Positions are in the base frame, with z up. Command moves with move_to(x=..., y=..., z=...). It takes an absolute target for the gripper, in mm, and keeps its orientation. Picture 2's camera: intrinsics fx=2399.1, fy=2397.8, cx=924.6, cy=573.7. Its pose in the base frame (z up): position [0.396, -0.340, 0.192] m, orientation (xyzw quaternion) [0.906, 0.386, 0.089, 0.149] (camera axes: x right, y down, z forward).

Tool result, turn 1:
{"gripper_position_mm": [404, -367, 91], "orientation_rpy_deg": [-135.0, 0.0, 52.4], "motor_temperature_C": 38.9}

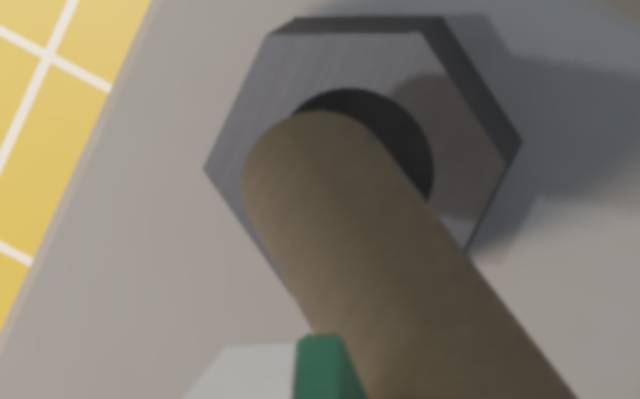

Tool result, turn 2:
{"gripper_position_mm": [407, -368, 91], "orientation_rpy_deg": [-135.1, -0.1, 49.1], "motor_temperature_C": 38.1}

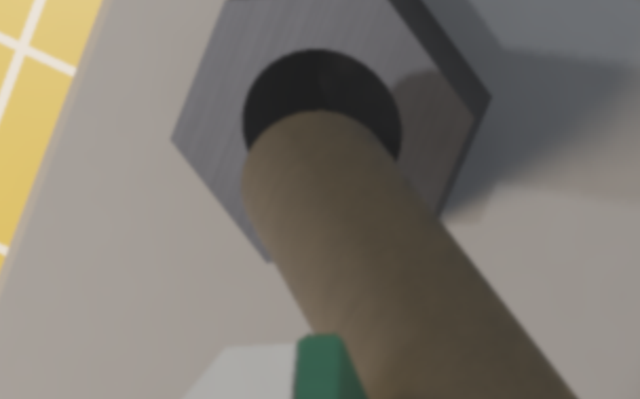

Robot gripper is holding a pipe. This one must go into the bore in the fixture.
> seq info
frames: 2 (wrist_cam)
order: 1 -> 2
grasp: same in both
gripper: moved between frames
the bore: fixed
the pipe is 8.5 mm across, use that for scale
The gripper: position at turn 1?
[404, -367, 91]
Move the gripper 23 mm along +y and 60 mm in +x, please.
move_to(x=467, y=-345, z=91)
